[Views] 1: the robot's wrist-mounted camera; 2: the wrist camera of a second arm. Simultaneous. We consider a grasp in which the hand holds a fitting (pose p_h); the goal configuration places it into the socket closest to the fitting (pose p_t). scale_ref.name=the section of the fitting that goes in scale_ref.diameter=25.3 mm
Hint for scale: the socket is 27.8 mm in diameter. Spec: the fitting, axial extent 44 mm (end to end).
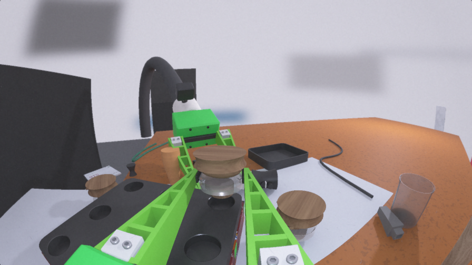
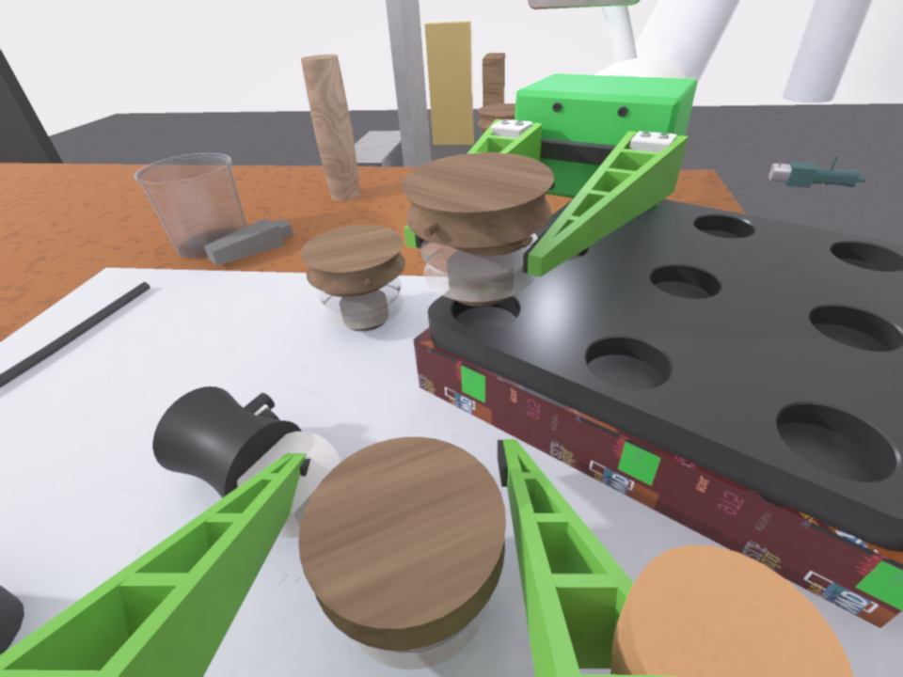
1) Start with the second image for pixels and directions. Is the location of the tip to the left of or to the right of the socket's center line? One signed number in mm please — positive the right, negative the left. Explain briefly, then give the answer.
Tip at (481, 288), socket at (485, 307)
Gap along the axis ≈ 9.9 mm
Pushed straight in, it lands at (481, 309)
Its miss has a component of 3.8 px to the left
Scale that way ≈ 2.46 px/mm
Offset = 3.8 / 2.46 = 1.5 mm
Final answer: -1.5
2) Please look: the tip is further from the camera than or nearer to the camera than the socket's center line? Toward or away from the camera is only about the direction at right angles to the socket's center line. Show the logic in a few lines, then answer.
The second image: tip at (481, 288), socket at (485, 307)
The first image: tip at (221, 192), socket at (221, 201)
Let g be the gap along the axis, d the offset away from the second image's camera, and s the offset to the right in the second image
s ≈ -1.6 mm
In the second image it looks 7.5 mm out along the axis: 0.83 g + 0.56 d = 7.5
In the first image it looks 9.1 mm out along the axis: 0.81 g - 0.55 d - 0.19 s = 9.1
Solving: g = 9.9 mm, d = -1.3 mm
Final answer: nearer
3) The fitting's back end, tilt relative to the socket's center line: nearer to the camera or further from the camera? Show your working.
If it were straight, the fitting would be seen about 58° from end-on
It's seen about 56° from end-on
Its back end leans 58 - 56 = 2° nearer to the camera, so its tip points further from the camera
Final answer: nearer
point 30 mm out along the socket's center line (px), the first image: (219, 176)
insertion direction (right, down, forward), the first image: [0.02, 0.98, 0.21]
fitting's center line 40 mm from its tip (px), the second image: (477, 190)
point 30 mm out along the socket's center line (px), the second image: (484, 239)
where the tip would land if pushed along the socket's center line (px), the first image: (222, 200)
